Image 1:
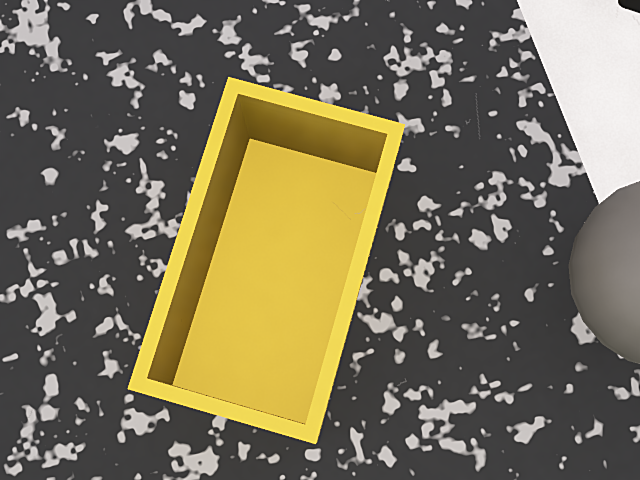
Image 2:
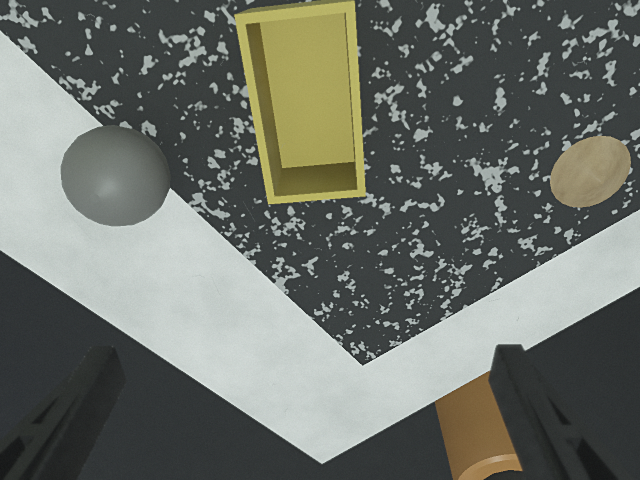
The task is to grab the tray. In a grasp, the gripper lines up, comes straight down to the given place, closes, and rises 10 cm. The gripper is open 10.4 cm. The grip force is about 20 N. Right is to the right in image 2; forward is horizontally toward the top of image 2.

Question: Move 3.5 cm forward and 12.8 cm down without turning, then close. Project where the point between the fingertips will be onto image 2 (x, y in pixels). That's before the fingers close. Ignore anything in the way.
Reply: (316, 115)

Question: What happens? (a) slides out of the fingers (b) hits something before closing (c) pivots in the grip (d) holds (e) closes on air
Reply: d

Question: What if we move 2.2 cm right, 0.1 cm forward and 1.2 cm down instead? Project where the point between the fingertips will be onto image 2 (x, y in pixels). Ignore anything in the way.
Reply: (378, 334)

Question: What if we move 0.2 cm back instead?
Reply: (303, 367)

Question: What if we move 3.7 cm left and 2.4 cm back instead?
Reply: (186, 417)

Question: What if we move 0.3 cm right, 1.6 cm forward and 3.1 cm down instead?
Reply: (318, 256)
